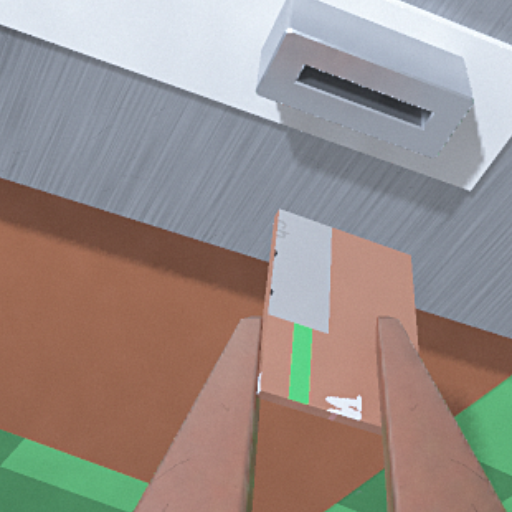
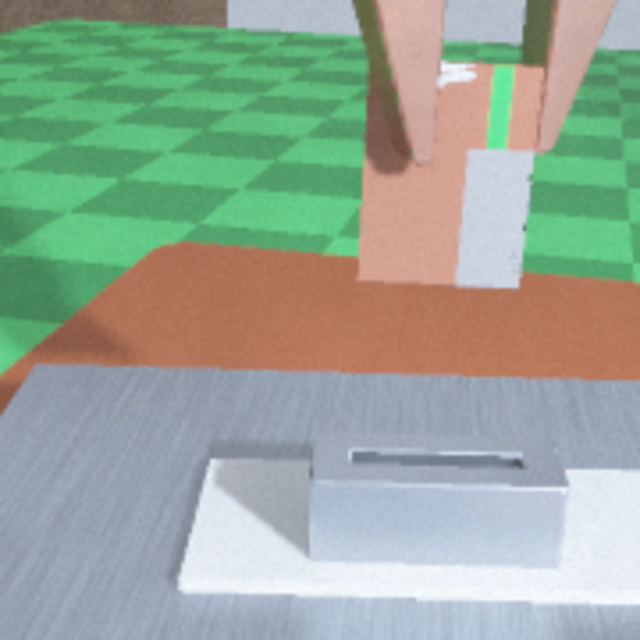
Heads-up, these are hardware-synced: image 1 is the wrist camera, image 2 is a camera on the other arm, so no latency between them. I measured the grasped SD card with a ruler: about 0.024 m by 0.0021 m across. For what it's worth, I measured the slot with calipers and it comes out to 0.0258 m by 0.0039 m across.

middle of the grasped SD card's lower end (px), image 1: [343, 235]
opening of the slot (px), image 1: [365, 97]
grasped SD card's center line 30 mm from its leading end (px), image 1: [341, 404]
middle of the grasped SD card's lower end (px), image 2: [437, 283]
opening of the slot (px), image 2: [437, 458]
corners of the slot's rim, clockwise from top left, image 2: [351, 449], [521, 454], [524, 467], [351, 462]
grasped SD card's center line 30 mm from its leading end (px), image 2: [454, 77]
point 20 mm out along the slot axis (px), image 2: [445, 335]
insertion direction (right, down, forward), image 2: [-0.02, 0.90, 0.43]
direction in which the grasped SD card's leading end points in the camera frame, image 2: [-0.04, 0.90, 0.43]
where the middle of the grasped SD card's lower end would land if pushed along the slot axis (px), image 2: [428, 423]
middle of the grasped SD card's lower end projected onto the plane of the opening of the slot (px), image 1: [342, 142]

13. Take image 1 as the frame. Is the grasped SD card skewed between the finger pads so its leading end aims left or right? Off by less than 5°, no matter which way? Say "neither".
neither

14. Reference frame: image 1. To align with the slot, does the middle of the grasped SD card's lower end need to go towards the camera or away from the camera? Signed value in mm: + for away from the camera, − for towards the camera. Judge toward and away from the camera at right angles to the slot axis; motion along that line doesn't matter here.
-10.4

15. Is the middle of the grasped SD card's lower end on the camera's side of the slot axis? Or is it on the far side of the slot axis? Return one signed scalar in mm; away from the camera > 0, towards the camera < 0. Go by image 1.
10.4

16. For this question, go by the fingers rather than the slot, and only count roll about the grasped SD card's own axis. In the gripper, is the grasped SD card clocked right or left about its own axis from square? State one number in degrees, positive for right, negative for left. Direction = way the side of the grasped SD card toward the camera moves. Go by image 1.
24.6

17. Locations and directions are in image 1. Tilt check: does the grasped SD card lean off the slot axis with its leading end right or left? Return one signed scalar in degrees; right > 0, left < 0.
1.0

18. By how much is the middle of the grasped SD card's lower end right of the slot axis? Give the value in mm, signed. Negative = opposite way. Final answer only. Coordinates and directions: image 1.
-4.4
